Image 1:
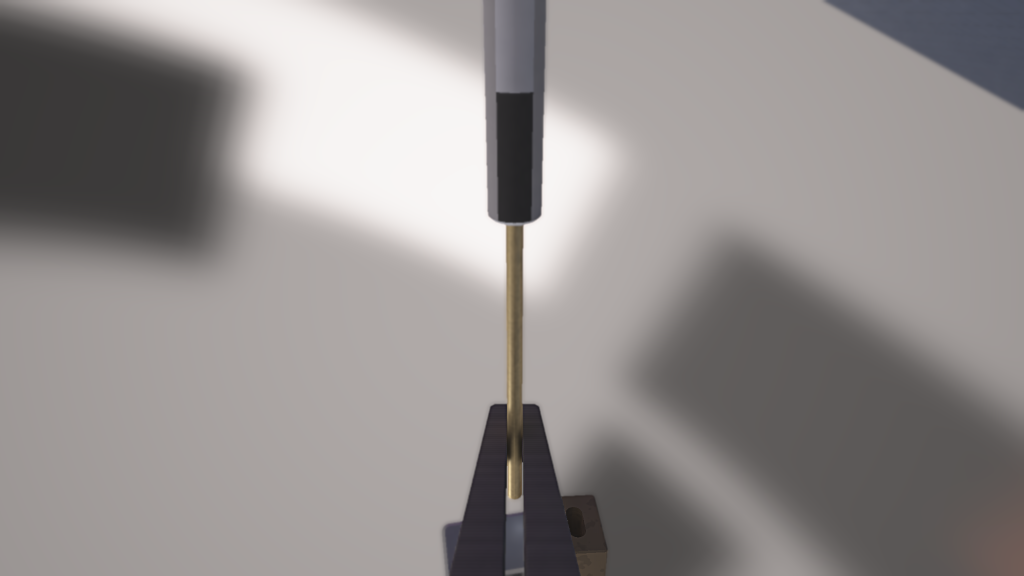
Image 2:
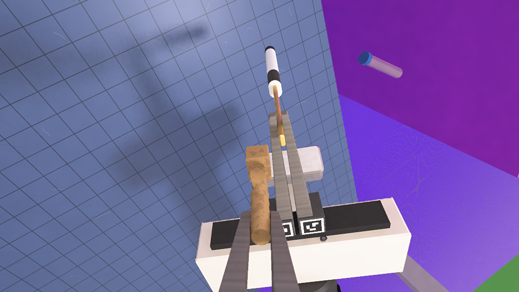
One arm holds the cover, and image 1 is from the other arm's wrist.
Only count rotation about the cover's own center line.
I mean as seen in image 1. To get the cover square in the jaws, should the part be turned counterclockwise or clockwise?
counterclockwise
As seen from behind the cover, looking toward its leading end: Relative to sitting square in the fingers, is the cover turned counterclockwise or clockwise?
counterclockwise
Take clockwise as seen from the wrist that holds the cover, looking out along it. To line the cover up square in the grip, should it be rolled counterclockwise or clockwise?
clockwise
